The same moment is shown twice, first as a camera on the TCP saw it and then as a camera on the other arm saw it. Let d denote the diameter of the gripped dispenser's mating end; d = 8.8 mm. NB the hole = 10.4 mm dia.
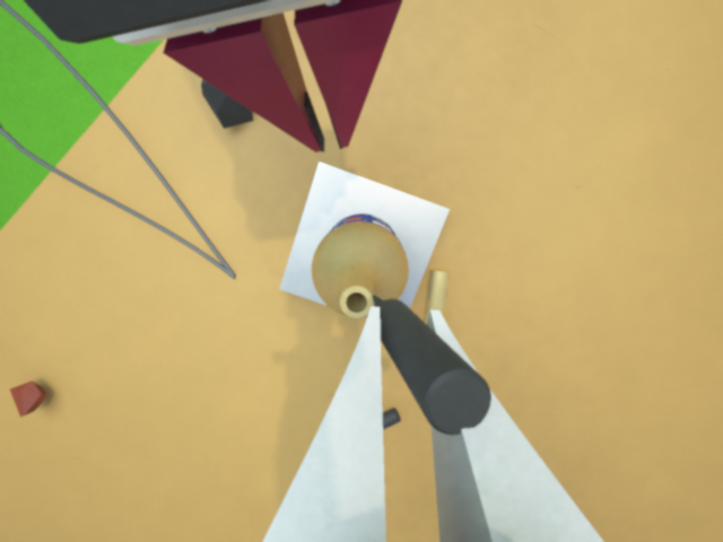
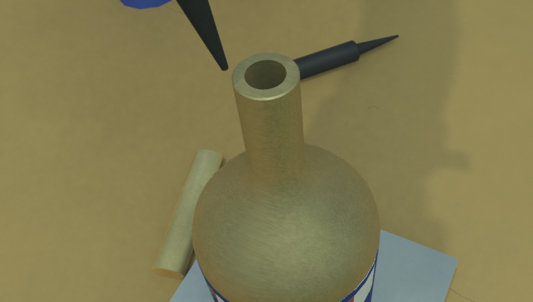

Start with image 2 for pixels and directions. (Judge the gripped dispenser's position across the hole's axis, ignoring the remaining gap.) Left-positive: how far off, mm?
9 mm
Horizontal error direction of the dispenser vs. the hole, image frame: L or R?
L
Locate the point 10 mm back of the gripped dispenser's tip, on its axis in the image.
(209,35)
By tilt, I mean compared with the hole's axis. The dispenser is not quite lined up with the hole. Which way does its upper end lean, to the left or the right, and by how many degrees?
To the left, 10°
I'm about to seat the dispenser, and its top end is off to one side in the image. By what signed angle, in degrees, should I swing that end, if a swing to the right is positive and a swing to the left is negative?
10°
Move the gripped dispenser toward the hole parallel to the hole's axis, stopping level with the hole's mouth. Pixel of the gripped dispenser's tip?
(229,87)
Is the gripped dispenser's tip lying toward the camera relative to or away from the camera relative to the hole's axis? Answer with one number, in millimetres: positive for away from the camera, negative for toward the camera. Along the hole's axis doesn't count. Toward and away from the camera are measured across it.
-2
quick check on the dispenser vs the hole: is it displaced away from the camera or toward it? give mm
toward the camera, 2 mm
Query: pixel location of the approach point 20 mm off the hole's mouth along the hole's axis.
(256,6)
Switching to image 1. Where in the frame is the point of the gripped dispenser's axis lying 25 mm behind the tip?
(385,311)
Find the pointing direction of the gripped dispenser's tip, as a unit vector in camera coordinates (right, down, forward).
[-0.15, -0.17, 0.97]
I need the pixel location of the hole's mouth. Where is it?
(356,302)
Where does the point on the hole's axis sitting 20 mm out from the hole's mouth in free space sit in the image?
(355,316)
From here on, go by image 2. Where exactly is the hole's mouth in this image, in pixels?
(265,74)
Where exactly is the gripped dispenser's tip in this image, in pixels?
(224,68)
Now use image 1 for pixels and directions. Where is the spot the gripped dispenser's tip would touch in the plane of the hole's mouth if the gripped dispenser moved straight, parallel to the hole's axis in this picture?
(373,292)
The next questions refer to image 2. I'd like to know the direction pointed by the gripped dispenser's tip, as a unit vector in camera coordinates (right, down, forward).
[0.27, 0.58, 0.77]
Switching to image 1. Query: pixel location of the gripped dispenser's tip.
(373,296)
